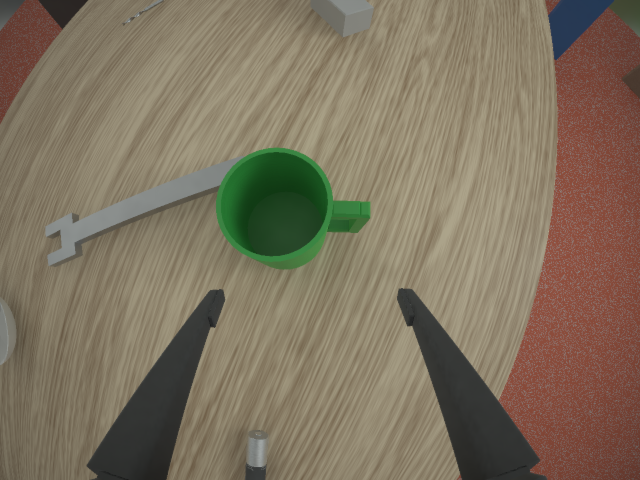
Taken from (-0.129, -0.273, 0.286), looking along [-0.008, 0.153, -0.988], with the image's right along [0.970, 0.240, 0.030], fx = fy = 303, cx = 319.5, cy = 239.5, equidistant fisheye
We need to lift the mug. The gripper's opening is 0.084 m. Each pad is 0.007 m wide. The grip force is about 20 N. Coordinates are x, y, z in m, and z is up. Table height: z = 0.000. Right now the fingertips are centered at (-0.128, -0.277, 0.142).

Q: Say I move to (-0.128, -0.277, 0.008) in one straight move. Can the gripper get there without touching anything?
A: Yes.

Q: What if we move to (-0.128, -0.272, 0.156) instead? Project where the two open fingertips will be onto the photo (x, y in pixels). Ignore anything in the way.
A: (218, 283) and (409, 281)

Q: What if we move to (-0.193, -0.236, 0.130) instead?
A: (150, 194) and (290, 189)
